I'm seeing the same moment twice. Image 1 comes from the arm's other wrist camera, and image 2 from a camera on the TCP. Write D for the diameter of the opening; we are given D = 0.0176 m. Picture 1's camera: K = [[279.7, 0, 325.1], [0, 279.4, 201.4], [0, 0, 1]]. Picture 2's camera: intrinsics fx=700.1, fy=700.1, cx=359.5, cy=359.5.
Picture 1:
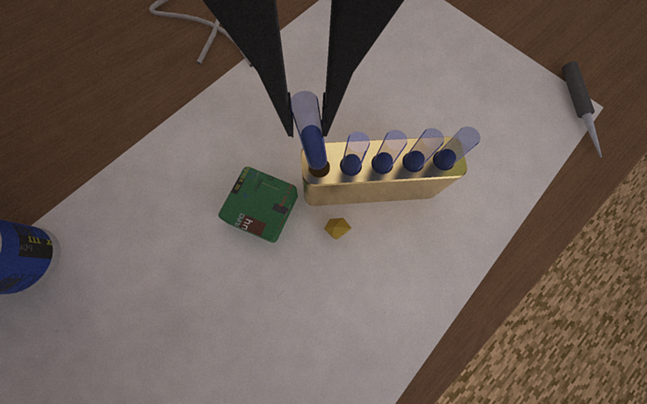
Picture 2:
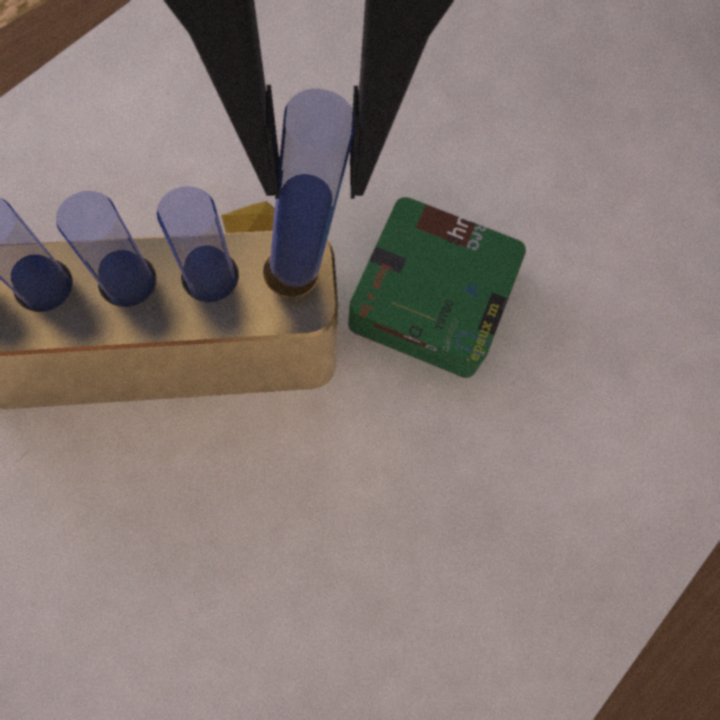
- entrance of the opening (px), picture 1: (319, 167)
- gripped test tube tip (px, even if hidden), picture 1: (317, 161)
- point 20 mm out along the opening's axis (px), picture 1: (319, 157)
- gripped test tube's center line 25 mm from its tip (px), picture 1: (314, 146)
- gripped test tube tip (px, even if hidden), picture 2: (294, 264)
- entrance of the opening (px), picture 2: (291, 271)
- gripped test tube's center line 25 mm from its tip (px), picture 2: (301, 227)
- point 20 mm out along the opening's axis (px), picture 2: (288, 243)
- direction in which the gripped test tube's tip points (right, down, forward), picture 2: [-0.16, 0.30, 0.94]
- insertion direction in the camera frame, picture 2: [-0.04, 0.31, 0.95]
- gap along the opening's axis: 8.7 mm
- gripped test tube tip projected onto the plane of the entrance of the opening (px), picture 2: (296, 276)
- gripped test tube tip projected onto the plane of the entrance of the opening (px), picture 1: (317, 165)
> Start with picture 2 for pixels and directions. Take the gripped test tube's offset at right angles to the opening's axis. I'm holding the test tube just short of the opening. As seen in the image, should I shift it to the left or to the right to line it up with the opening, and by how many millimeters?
To the left, 1.2 mm
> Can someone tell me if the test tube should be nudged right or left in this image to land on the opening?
It should be nudged left.
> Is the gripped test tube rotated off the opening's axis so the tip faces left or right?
left
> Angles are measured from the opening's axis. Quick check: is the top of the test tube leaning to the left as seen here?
No.
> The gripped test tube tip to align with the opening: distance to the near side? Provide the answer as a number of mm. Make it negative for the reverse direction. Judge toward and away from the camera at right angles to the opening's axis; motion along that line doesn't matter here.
-1.8
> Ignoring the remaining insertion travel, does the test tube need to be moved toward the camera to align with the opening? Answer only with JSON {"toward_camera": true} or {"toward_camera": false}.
{"toward_camera": false}
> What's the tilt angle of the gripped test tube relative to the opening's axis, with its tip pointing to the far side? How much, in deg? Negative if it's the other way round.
1
